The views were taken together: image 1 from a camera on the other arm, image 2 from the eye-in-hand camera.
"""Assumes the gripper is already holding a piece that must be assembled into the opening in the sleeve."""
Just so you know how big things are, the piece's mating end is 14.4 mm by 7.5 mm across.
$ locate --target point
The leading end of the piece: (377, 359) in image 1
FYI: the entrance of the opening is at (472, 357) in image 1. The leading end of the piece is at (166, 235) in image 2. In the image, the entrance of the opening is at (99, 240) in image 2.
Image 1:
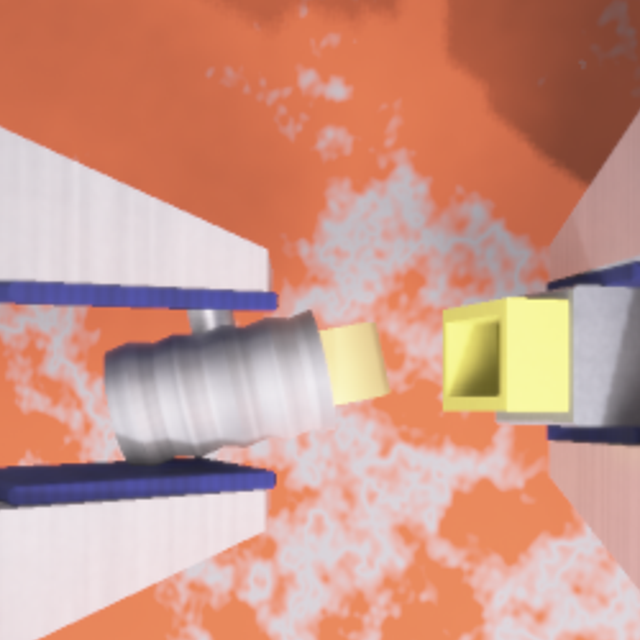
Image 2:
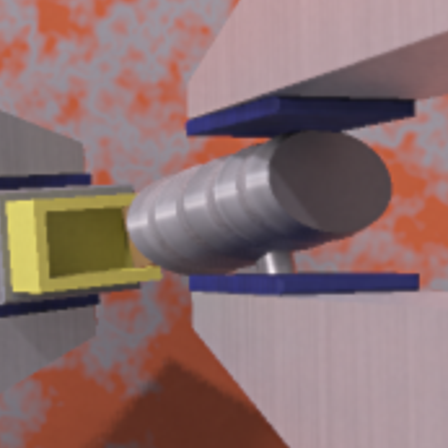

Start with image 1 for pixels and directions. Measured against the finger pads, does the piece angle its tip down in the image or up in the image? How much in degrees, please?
up, 12°
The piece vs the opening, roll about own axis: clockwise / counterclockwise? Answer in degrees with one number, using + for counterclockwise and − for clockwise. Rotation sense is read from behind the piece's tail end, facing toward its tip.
1
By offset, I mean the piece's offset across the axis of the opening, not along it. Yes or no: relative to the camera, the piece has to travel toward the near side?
Yes
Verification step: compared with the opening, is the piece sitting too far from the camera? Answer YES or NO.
YES
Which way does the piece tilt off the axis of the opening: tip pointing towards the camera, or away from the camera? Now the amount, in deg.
towards, 12°
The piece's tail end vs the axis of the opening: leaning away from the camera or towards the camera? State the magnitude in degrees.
away, 12°
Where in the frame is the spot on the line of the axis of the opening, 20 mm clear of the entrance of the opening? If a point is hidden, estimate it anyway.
(284, 354)
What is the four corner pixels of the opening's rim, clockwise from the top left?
(447, 323), (500, 314), (500, 396), (447, 397)
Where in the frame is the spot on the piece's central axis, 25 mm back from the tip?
(131, 406)
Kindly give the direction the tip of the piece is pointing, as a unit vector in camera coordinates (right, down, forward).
[0.95, -0.20, 0.25]
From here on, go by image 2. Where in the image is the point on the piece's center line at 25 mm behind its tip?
(326, 183)
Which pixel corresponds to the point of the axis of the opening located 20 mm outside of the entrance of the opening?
(192, 237)
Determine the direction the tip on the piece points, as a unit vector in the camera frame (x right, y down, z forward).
[-0.74, 0.23, 0.63]
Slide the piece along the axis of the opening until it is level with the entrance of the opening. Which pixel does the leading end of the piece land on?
(125, 237)
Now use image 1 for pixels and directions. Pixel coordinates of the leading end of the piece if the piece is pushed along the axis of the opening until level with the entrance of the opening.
(459, 360)
